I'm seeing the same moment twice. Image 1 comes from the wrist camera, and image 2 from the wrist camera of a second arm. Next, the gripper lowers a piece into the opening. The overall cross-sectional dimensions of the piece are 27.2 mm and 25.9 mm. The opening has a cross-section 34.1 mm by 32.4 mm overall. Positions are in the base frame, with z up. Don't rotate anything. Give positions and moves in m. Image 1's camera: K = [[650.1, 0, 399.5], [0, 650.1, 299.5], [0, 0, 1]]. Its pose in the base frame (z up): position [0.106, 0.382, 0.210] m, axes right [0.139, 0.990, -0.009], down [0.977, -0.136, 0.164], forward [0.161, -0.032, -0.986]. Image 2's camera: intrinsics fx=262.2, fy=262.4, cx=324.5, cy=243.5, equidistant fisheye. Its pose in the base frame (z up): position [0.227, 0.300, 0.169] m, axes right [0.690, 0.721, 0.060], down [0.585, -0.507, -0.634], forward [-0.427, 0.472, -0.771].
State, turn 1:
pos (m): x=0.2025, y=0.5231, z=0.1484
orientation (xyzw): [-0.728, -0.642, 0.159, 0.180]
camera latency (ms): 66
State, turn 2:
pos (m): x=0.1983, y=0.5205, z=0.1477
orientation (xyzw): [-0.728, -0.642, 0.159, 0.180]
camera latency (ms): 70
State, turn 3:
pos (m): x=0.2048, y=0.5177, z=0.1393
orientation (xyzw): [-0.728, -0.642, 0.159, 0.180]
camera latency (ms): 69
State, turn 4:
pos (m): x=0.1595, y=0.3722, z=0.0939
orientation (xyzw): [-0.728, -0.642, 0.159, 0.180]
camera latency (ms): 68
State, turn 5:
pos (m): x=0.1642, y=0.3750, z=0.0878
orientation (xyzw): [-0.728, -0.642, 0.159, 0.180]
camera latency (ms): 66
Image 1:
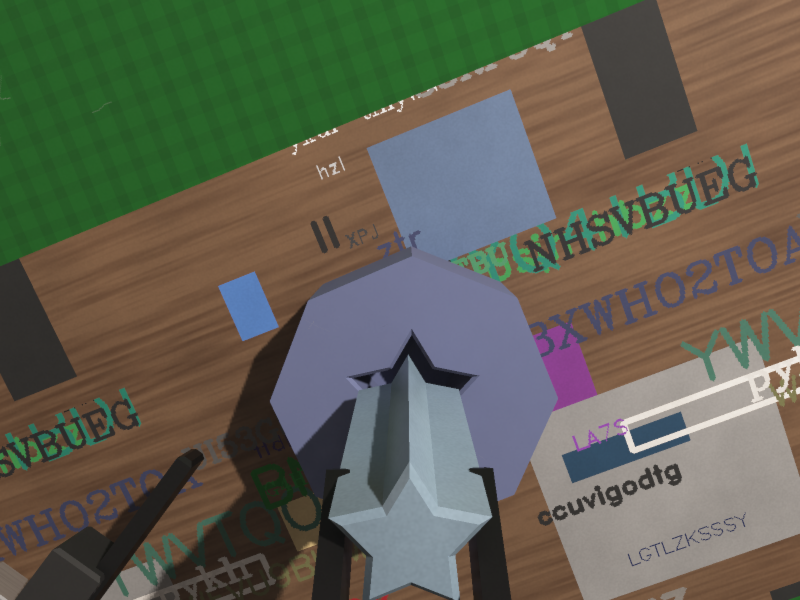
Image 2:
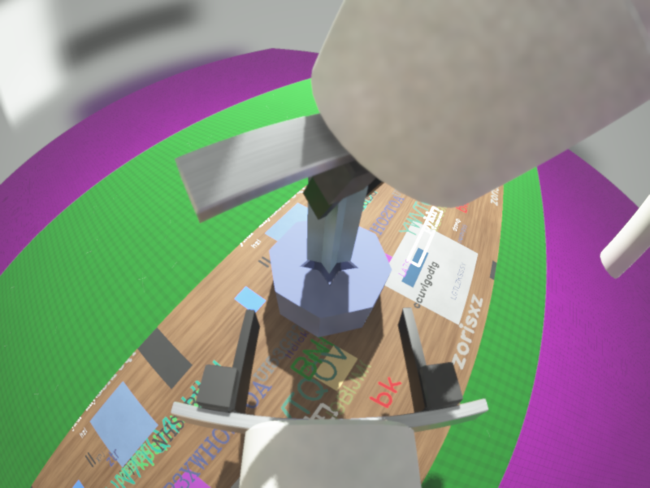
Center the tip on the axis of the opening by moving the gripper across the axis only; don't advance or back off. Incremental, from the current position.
x=0.0000, y=0.0010, z=0.0000
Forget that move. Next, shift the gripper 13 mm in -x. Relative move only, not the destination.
x=-0.0130, y=0.0000, z=0.0000
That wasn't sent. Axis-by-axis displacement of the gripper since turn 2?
x=-0.0341, y=-0.1455, z=-0.0599
